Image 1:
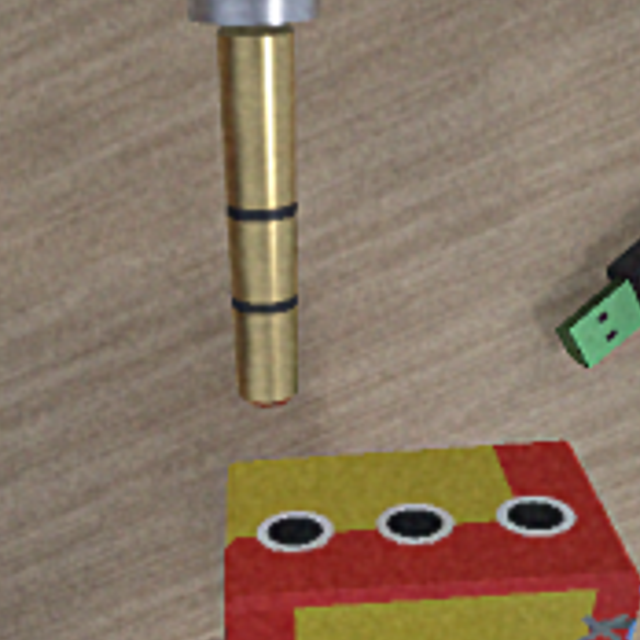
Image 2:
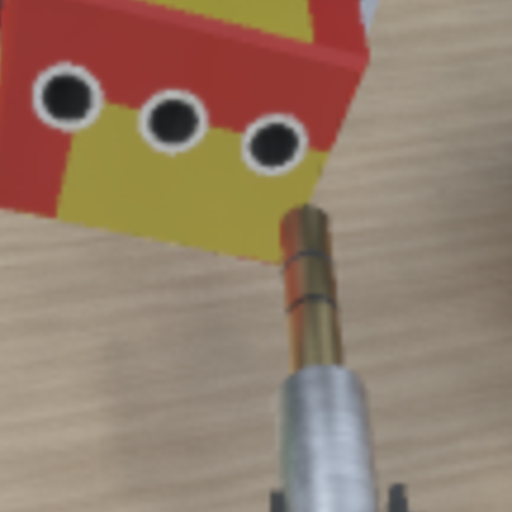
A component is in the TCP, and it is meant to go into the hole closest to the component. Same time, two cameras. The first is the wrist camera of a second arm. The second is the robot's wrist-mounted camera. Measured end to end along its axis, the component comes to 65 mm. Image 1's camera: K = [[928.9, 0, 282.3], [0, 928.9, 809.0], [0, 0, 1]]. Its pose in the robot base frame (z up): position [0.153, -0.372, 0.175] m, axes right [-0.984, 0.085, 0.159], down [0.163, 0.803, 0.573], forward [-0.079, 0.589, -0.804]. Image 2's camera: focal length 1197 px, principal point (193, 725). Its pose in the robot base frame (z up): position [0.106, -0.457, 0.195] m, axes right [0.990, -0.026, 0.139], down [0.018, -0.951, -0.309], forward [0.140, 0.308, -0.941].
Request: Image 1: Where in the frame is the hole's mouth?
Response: (295, 531)
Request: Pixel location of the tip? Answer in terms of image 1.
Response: (268, 398)
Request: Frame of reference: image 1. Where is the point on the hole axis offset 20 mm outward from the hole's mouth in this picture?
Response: (285, 351)
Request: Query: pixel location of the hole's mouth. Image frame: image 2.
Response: (274, 145)
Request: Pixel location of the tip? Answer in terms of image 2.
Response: (304, 221)
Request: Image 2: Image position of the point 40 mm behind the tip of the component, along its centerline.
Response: (326, 467)
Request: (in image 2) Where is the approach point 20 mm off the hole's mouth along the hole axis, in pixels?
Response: (287, 248)
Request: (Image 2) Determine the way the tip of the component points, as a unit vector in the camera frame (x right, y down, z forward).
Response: [-0.02, -0.88, 0.47]
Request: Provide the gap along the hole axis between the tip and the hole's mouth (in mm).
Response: 16 mm
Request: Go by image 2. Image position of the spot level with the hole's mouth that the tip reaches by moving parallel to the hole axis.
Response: (292, 139)
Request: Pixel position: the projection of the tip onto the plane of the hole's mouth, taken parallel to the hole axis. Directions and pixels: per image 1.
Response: (277, 539)
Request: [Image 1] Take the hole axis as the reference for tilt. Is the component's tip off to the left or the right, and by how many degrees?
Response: The left, 2°
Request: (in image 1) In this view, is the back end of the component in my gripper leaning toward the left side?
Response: No
